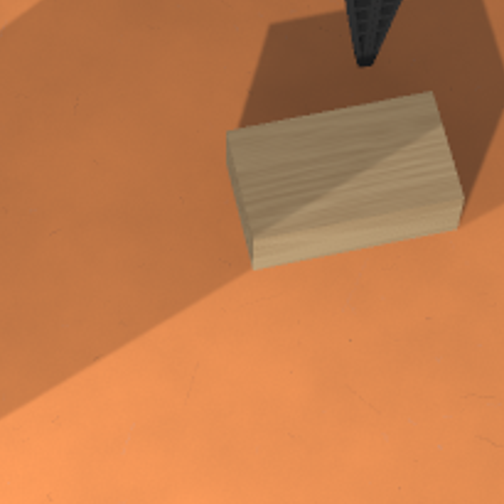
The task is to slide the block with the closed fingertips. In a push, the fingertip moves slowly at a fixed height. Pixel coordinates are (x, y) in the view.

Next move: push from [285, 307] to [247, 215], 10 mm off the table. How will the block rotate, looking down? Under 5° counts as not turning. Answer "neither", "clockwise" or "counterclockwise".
clockwise
